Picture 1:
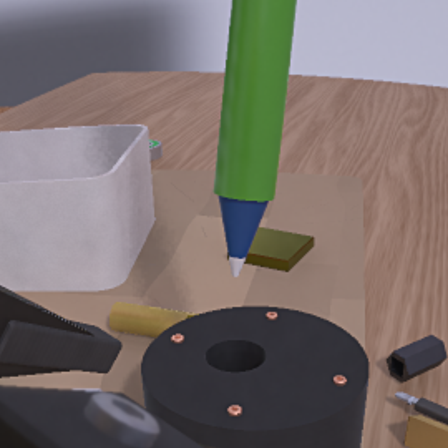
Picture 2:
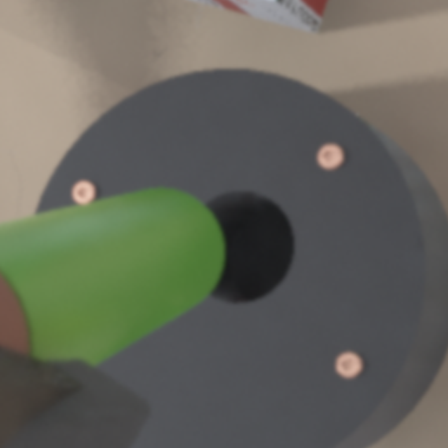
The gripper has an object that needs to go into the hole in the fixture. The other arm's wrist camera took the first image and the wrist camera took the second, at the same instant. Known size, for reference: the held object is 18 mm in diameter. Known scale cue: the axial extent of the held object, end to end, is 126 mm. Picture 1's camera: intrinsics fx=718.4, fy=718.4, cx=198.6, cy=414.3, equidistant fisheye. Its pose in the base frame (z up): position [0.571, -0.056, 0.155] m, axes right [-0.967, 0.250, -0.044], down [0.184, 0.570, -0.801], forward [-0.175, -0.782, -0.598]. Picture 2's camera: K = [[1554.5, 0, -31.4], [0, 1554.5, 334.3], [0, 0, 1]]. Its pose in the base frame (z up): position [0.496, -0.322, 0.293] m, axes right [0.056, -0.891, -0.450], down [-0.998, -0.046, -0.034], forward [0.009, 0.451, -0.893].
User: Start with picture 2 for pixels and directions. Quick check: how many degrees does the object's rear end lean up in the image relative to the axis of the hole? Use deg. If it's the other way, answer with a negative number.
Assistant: -8
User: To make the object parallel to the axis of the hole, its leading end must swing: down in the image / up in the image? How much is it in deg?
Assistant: 8° down
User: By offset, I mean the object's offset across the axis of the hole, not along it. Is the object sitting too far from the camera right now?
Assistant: No
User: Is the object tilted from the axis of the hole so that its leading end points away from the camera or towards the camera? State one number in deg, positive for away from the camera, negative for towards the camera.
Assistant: 9
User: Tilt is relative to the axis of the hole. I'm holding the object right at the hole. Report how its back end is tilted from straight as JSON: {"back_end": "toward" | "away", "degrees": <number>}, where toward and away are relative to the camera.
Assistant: {"back_end": "toward", "degrees": 9}
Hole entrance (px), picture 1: [235, 355]
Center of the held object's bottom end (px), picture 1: [235, 275]
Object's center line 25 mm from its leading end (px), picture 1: [243, 194]
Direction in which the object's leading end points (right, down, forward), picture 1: [-0.09, 0.88, 0.46]
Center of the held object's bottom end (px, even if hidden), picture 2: [196, 237]
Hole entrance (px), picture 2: [239, 247]
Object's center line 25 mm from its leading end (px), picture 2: [160, 251]
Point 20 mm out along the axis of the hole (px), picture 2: [202, 236]
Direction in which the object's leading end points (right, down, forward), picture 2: [0.34, -0.14, 0.93]
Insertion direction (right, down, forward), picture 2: [0.45, 0.03, 0.89]
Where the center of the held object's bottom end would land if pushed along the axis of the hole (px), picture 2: [247, 251]
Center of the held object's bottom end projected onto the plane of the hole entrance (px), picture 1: [236, 352]
